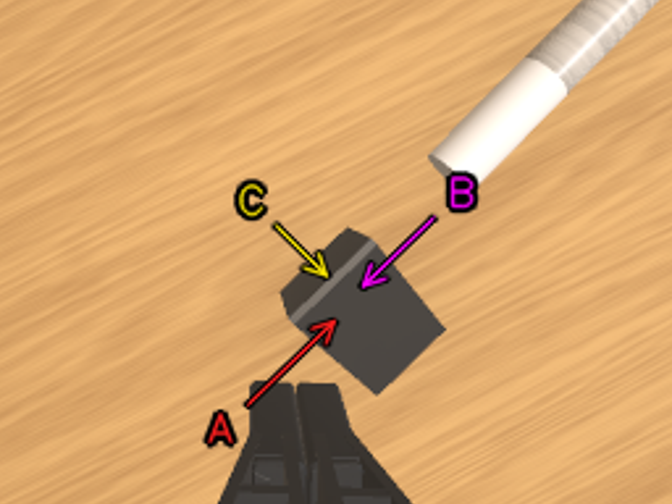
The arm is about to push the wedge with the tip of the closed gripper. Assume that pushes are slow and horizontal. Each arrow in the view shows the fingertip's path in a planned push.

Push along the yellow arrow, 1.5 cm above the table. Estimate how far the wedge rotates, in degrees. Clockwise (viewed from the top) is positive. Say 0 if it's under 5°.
0
